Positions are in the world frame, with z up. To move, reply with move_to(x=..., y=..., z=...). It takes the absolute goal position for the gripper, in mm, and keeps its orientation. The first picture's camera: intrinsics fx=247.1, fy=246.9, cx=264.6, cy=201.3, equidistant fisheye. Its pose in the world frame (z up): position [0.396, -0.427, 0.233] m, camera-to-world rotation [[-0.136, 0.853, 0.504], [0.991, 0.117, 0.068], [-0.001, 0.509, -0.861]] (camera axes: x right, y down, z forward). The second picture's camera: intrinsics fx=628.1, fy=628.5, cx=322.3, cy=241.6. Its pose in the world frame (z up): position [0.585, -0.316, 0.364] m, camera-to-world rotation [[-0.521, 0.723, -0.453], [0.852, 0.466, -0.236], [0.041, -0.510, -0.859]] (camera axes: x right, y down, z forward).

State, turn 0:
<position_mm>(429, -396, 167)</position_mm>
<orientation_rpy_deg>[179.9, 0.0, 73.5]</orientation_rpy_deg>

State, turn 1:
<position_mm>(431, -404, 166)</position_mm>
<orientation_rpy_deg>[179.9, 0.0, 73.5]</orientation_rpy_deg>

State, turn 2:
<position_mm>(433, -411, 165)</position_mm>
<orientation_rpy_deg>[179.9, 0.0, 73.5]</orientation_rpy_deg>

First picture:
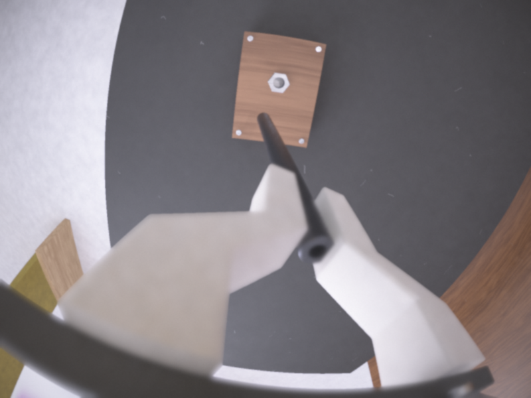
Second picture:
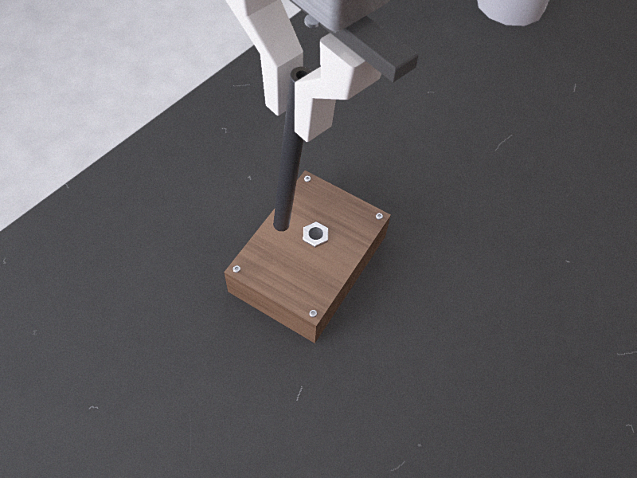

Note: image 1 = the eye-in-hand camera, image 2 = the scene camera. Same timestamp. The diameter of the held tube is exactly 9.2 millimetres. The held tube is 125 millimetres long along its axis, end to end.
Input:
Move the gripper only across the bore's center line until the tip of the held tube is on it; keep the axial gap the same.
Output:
move_to(x=408, y=-402, z=165)
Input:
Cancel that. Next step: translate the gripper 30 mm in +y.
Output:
move_to(x=433, y=-381, z=165)
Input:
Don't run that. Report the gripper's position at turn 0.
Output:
(429, -396, 167)
